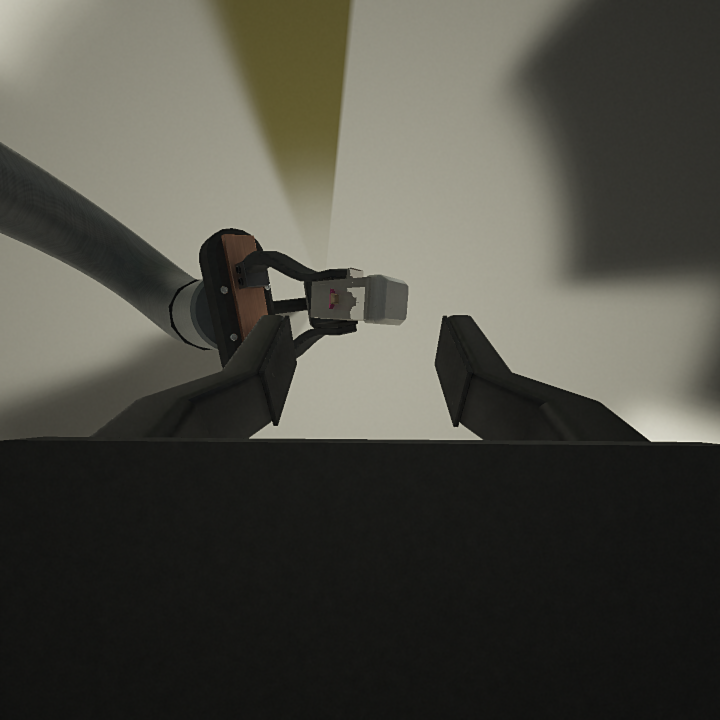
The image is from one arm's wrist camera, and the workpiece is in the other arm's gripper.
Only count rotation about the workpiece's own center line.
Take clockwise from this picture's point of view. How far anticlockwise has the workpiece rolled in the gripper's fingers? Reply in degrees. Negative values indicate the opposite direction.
-11
